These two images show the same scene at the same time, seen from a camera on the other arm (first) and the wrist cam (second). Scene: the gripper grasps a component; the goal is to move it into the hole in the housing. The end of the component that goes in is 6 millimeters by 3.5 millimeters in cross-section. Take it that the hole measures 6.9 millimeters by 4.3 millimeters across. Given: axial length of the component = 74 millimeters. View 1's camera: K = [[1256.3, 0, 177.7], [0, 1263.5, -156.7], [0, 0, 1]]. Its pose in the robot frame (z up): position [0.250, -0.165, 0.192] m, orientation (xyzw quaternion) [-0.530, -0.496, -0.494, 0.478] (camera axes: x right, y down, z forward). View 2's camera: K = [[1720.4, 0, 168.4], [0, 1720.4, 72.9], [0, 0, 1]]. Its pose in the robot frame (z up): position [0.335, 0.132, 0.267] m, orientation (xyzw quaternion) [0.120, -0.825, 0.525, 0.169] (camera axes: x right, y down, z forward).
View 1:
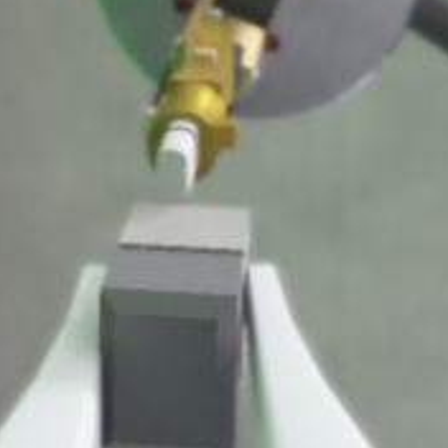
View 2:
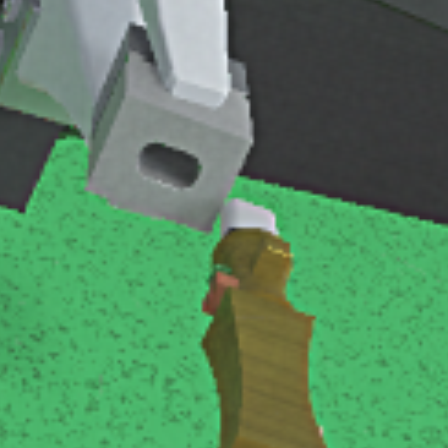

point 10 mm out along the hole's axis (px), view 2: (168, 207)
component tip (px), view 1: (172, 176)
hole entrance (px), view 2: (168, 166)
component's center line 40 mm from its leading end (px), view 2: (266, 422)
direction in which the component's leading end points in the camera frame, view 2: [0.00, -0.38, 0.93]
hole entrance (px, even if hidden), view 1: (190, 274)
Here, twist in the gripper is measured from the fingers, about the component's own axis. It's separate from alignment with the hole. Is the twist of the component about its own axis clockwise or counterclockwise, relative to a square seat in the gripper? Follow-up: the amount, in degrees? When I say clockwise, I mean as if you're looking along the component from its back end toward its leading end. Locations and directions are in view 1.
clockwise, 22°
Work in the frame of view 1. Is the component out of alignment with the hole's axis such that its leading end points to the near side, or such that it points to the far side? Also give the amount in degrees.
0°
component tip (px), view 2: (247, 217)
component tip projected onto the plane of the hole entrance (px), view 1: (171, 178)
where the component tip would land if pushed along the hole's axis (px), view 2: (246, 214)
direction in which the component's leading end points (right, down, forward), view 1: [-0.10, 0.05, -0.99]
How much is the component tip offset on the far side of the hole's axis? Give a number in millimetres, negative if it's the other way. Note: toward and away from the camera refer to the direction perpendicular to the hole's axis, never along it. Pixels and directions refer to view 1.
-9
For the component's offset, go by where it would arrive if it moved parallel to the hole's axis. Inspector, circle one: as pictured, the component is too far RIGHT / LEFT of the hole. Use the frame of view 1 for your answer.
Left
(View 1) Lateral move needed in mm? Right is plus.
5 mm
